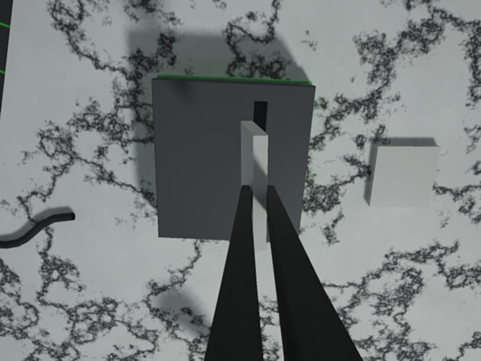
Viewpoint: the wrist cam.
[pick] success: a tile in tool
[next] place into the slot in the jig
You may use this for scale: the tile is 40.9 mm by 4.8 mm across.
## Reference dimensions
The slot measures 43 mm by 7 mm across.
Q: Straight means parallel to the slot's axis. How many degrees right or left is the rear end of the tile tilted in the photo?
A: 6° right.
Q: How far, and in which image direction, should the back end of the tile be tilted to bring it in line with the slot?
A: 6° to the left
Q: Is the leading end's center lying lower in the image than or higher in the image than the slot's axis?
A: Lower
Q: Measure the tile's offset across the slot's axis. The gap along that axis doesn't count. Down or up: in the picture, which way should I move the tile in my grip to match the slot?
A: up
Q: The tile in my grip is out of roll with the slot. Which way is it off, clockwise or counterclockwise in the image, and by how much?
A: Counterclockwise, by 3°.
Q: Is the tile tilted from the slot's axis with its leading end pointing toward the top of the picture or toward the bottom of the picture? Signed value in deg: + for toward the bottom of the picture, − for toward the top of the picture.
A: 3
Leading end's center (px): (246, 167)
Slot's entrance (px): (258, 140)
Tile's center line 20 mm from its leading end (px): (252, 180)
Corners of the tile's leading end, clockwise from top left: (240, 120), (252, 120), (251, 210), (241, 211)
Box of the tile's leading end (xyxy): [240, 120, 252, 211]
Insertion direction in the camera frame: [0.01, -0.34, 0.94]
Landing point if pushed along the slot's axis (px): (246, 144)
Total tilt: 7 degrees
